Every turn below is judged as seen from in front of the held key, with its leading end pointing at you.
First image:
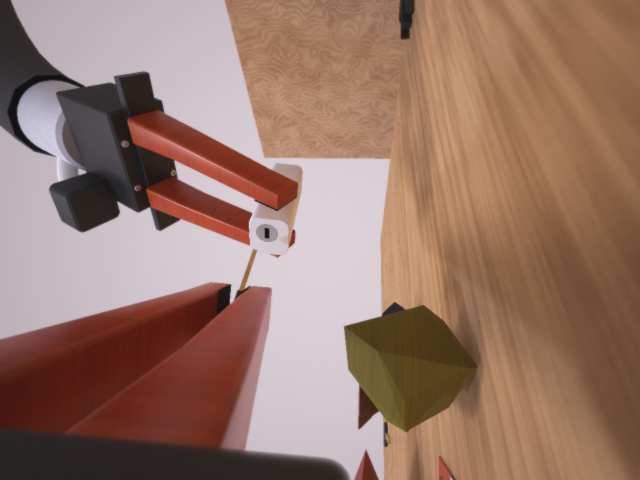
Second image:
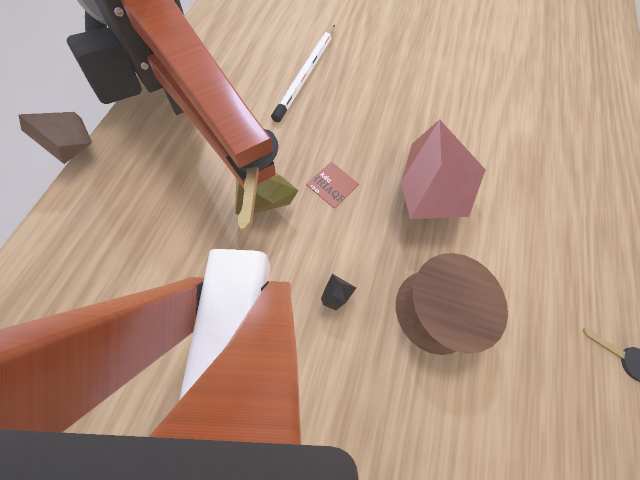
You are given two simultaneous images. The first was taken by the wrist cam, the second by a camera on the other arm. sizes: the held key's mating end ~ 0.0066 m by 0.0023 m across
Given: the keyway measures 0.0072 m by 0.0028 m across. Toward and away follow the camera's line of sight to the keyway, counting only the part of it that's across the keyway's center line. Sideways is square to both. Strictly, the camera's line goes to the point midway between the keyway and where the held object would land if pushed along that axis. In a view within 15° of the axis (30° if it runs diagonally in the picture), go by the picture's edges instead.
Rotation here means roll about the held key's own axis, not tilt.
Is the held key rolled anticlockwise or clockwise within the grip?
anticlockwise
